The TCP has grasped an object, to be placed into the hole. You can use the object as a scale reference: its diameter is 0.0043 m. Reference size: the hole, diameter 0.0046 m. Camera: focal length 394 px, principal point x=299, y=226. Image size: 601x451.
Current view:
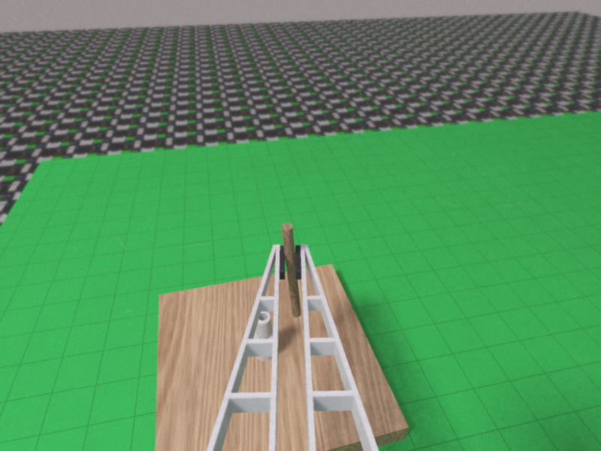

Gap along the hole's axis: 1 mm
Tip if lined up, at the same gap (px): x=262, y=315
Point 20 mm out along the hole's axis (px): x=260, y=287
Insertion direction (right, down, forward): [-0.01, 0.79, 0.61]
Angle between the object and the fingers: 87°
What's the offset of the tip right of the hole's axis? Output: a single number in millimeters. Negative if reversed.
16
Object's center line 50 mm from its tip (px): x=288, y=237
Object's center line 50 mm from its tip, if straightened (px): x=296, y=232
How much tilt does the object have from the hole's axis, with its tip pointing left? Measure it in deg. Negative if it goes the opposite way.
-4
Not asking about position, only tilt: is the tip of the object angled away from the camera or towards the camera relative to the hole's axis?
Away
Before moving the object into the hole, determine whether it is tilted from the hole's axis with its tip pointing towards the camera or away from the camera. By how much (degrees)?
Away, 3°
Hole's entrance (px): x=262, y=316
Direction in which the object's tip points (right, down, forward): [0.06, 0.75, 0.66]
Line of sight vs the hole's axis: 39°
